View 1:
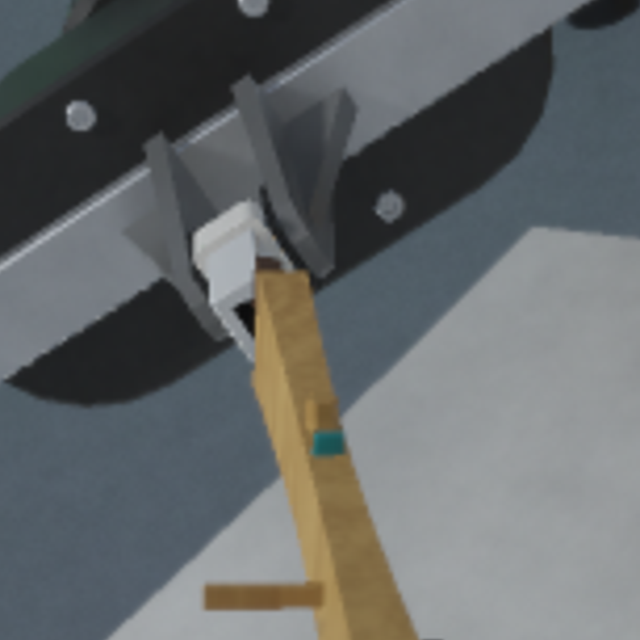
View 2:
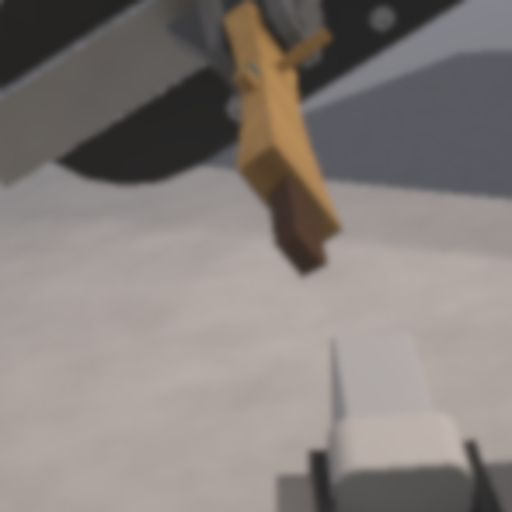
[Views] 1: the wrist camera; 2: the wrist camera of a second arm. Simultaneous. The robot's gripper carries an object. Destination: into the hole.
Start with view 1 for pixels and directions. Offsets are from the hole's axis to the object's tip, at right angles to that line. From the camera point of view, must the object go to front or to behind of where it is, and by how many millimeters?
To behind, 9.5 mm
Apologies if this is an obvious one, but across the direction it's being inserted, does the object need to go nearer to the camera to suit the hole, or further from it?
further
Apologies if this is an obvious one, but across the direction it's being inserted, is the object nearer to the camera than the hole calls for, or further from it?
nearer
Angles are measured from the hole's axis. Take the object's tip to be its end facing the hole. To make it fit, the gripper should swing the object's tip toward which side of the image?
Right
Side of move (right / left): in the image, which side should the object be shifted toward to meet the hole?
Left
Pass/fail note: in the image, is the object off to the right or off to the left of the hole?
Off to the right
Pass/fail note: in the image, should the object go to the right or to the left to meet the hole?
To the left
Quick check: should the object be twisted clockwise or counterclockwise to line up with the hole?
counterclockwise
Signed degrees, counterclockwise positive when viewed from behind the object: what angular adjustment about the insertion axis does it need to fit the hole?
+35
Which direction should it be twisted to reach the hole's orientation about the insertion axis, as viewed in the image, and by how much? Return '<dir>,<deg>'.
counterclockwise,35
